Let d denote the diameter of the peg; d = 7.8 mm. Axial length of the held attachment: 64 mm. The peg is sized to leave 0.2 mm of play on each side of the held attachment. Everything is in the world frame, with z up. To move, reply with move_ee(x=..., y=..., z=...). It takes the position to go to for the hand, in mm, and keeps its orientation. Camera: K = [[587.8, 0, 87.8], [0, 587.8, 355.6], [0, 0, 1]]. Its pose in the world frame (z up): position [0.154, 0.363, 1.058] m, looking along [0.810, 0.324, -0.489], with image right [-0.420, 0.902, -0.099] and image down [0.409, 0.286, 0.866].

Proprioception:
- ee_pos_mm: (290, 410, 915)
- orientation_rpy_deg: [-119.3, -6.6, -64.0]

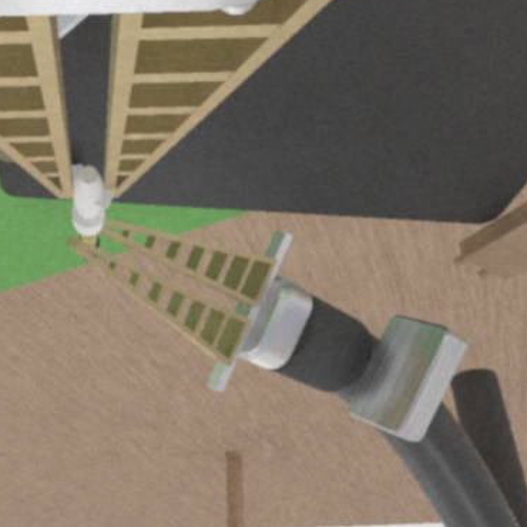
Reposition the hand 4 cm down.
move_ee(x=290, y=410, z=875)
